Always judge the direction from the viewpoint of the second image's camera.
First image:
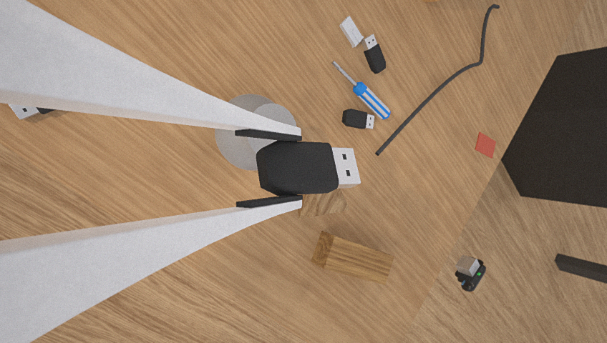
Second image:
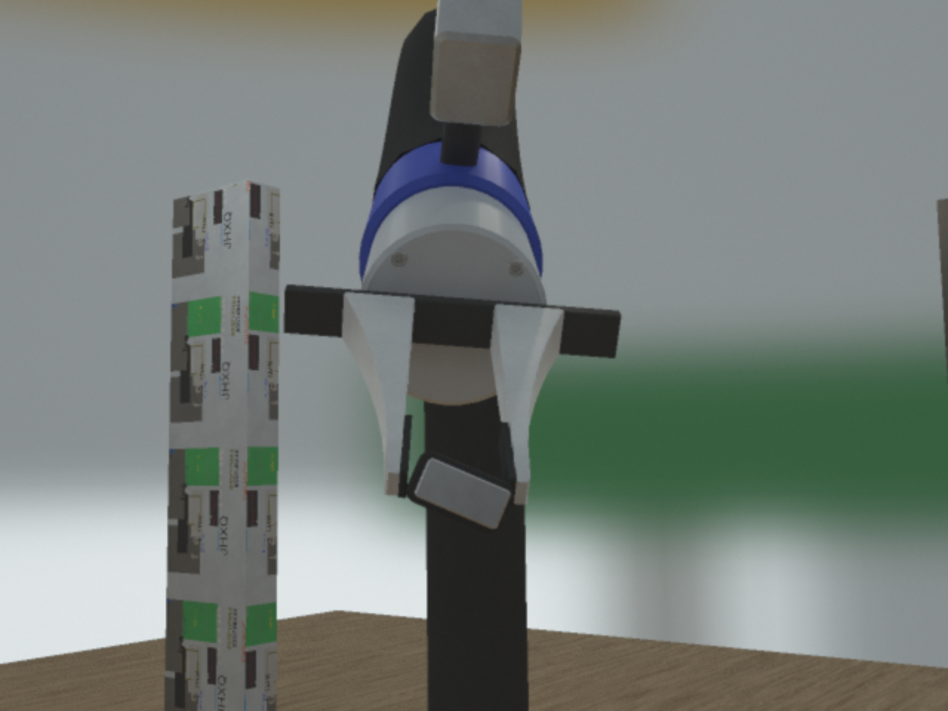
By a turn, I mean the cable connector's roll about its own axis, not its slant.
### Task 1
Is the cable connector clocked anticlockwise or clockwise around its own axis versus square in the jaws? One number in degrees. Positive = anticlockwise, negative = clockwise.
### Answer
-19

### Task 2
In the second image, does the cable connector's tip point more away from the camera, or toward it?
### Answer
toward
